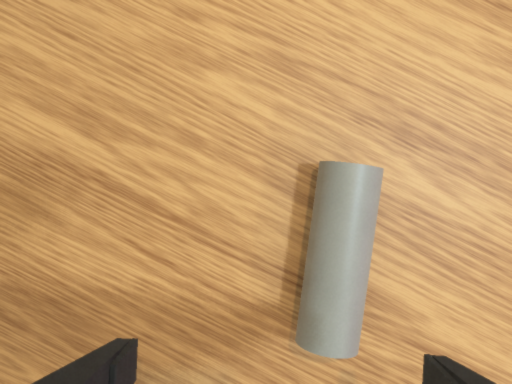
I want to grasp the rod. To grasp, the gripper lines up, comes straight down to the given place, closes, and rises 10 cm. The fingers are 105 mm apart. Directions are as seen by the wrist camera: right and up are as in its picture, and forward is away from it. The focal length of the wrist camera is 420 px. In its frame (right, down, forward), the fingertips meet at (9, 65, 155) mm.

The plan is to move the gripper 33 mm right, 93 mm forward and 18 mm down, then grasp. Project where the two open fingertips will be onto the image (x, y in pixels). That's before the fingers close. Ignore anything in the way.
(237, 327) and (415, 336)

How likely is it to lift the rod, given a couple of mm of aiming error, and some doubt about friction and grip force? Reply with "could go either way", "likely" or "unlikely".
likely

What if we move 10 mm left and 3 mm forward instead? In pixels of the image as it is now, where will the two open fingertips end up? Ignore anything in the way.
(113, 356) and (392, 371)

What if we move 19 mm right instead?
(188, 359) and (473, 374)

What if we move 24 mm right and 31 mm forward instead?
(212, 331) and (449, 344)

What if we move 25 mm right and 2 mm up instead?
(206, 353) and (491, 369)

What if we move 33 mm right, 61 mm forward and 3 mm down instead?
(235, 317) and (439, 328)

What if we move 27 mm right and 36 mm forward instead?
(218, 327) and (449, 340)

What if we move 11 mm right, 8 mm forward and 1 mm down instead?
(171, 354) and (442, 369)
